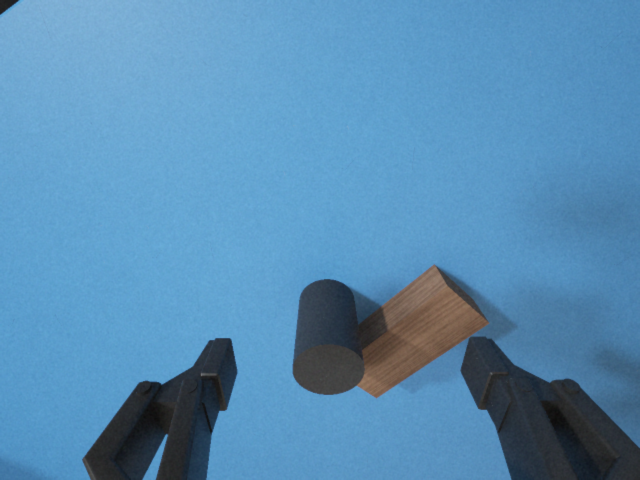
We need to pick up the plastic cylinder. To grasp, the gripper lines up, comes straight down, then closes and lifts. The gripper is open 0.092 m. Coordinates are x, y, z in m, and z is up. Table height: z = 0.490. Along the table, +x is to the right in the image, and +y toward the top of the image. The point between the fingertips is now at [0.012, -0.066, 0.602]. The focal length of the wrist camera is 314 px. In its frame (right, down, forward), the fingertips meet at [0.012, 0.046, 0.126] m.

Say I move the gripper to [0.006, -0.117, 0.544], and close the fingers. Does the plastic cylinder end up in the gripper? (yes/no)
yes

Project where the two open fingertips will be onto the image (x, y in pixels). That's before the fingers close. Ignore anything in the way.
[257, 341] and [401, 340]

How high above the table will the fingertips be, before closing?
0.054 m
